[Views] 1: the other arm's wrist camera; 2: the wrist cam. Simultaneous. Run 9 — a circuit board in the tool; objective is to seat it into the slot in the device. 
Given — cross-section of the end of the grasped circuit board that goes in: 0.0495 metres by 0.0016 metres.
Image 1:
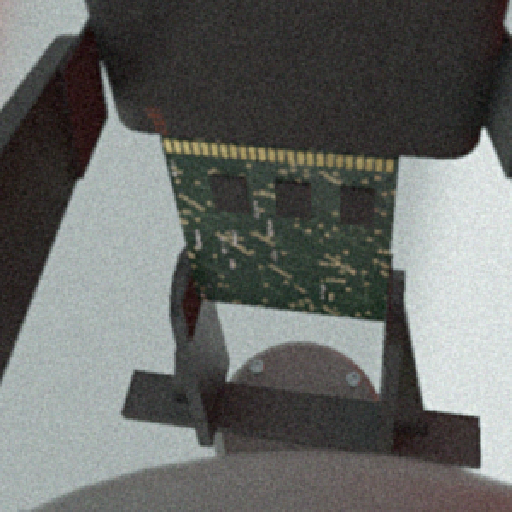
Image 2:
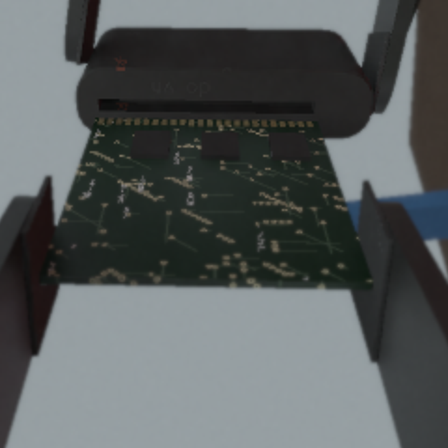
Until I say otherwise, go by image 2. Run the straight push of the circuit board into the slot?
Yes. It's lined up and straight, so guide it straight in.
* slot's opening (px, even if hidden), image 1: (275, 110)
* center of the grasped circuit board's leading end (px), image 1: (277, 145)
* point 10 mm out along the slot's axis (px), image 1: (277, 144)
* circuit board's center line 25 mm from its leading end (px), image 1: (283, 217)
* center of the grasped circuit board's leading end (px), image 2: (206, 122)
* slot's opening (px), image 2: (206, 106)
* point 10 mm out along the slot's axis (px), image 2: (206, 121)
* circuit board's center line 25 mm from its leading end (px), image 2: (206, 168)
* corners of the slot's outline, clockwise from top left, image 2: (98, 99), (315, 102), (314, 114), (98, 111)
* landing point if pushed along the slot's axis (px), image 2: (206, 106)
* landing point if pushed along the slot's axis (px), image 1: (275, 110)
